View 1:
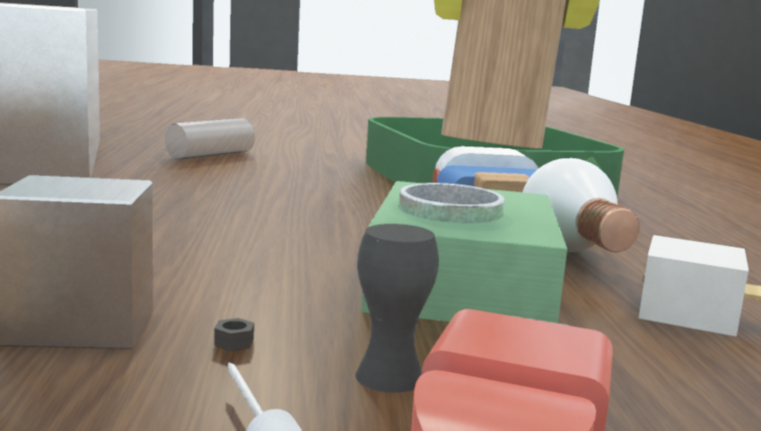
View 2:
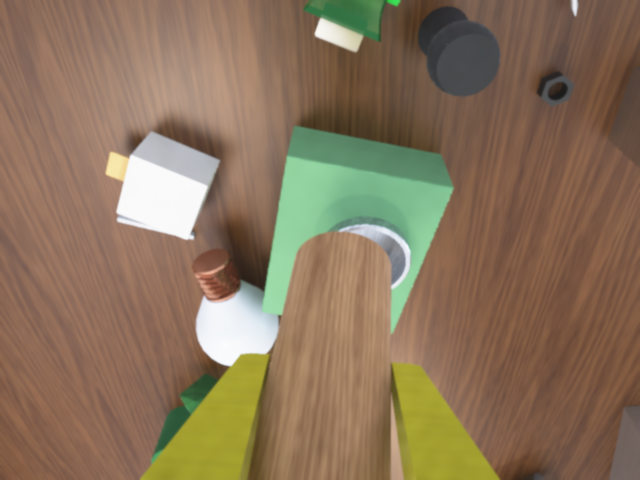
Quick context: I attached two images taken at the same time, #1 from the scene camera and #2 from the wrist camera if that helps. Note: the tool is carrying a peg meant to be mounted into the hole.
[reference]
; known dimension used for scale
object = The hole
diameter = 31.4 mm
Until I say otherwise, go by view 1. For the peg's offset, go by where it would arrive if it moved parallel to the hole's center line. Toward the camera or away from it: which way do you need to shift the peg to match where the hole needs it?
Away
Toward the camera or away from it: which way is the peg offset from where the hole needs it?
Toward
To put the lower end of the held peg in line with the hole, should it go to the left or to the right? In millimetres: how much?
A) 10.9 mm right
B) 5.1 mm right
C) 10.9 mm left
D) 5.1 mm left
C
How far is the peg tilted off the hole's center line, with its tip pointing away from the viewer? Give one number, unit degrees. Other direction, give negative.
-6
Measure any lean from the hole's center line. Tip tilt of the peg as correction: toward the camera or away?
As correction, the tip should be tilted 6° away from the camera.
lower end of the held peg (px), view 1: (491, 141)
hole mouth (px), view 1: (452, 193)
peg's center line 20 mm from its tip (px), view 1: (501, 76)
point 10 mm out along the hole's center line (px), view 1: (454, 164)
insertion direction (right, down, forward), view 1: [-0.06, 0.97, 0.24]
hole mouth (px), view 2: (364, 263)
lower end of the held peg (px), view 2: (342, 267)
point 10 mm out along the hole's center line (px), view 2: (364, 281)
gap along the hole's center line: 20.5 mm
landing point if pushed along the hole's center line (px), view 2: (342, 230)
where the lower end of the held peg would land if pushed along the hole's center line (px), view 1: (484, 205)
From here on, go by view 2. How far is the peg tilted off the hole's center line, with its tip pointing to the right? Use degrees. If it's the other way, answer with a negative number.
4
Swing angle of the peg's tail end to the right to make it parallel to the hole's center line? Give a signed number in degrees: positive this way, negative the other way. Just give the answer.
4
